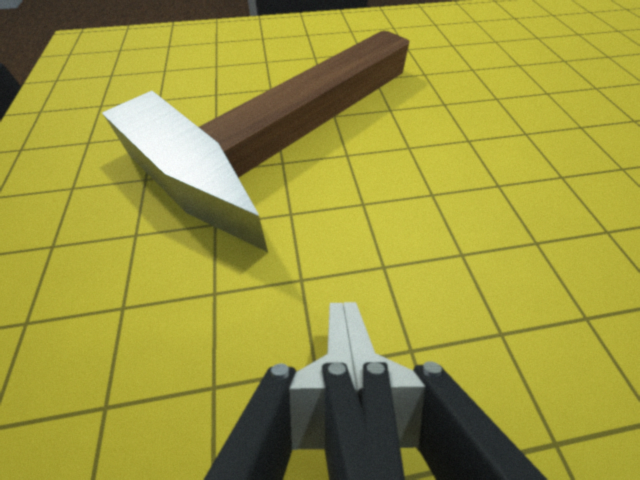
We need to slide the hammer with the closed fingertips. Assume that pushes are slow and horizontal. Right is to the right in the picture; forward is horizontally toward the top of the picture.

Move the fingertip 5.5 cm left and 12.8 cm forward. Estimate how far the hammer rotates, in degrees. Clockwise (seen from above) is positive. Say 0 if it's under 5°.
-23

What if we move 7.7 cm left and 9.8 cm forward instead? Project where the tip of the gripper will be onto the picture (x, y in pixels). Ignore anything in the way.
[201, 158]
